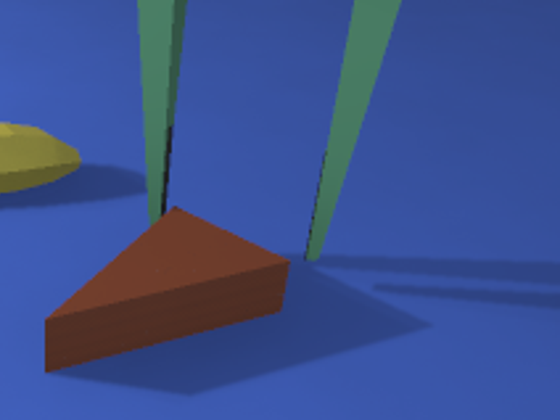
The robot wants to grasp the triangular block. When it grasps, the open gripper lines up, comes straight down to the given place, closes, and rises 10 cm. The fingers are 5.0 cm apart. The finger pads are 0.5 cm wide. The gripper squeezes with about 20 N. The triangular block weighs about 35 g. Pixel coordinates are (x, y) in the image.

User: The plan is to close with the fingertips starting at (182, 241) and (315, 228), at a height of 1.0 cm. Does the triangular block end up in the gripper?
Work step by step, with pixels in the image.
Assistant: Way in: a finger hits the triangular block at (181, 215).
Answer: No.
